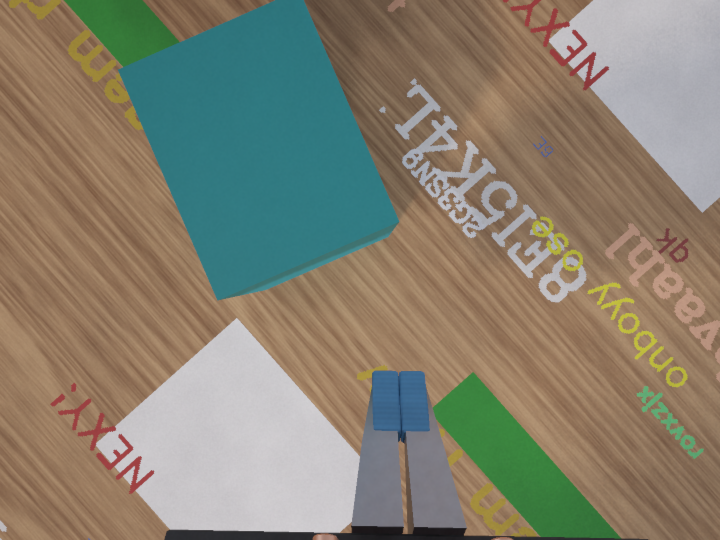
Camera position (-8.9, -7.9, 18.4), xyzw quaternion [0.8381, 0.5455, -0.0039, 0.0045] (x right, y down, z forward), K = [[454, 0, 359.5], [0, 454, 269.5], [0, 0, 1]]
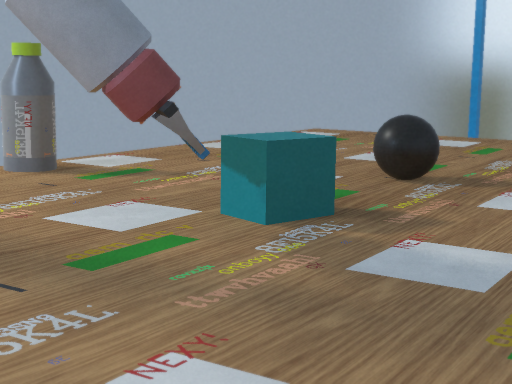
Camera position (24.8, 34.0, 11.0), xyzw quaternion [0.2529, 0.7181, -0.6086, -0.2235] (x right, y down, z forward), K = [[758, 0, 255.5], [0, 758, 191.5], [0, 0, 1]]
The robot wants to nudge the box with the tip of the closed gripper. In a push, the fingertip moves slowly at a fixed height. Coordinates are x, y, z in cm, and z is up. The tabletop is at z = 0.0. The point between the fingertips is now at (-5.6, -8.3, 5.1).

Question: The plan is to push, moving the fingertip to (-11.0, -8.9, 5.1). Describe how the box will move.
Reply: It slides along with almost no turn.
